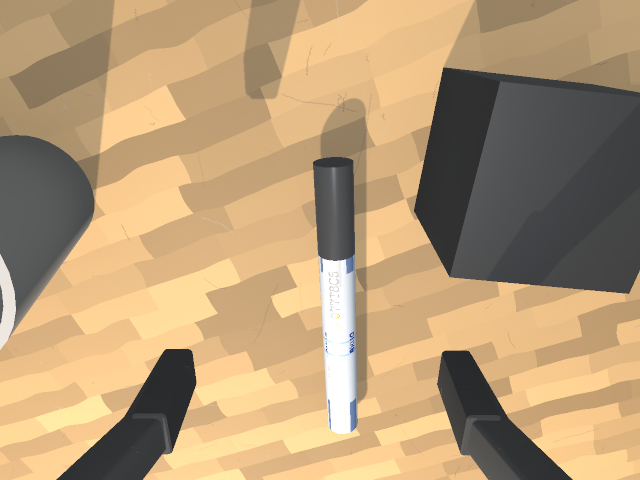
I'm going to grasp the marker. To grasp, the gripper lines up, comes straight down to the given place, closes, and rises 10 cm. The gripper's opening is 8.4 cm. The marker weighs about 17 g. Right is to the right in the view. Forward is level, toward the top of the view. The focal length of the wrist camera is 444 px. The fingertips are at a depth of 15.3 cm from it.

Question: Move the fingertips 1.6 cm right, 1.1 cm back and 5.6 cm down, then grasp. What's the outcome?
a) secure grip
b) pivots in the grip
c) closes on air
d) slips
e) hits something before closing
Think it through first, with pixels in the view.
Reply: Open fingertips: (263, 305) and (442, 306)
Their height above the table: 0.5 cm
Way in: clear.
The fingers overlap it by 1.1 cm from their tips.
Width at the pads: 1.6 cm
Once gripped, the pads press on it head-on.
Weight: about 17 g
Center of mass: (338, 309), 0.0 cm horizontally from the middle of where it's gripped
The pads can hold that.
Answer: a
